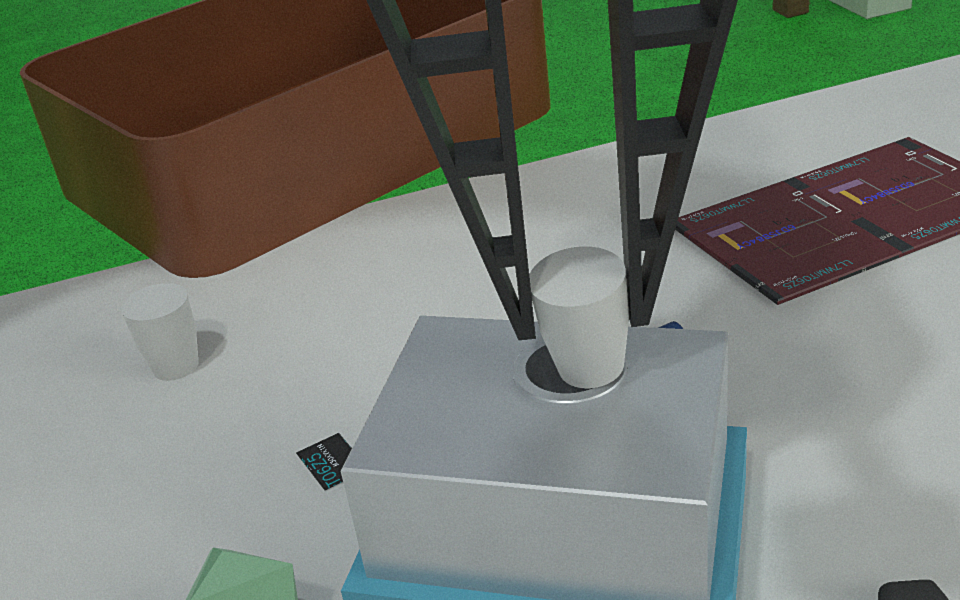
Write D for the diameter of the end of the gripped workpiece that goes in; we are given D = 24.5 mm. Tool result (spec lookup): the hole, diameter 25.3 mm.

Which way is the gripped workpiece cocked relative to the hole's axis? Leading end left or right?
right

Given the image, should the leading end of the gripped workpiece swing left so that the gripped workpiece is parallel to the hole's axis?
yes

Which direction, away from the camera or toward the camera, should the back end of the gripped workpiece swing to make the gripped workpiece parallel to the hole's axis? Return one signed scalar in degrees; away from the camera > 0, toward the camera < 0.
+4

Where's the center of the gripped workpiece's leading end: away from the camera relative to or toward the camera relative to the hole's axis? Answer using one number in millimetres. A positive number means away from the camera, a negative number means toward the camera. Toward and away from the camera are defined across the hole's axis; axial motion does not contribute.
-2.3

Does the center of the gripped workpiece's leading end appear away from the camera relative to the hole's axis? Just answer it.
no
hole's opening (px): (569, 365)
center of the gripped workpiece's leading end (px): (591, 365)
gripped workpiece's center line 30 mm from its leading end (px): (577, 282)
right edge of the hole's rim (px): (613, 362)
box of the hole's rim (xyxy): [525, 339, 614, 393]
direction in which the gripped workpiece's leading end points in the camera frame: [0.18, 0.78, 0.60]
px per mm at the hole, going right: 3.5
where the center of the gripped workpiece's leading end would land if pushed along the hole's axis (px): (591, 368)
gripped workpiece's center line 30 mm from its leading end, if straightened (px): (584, 276)
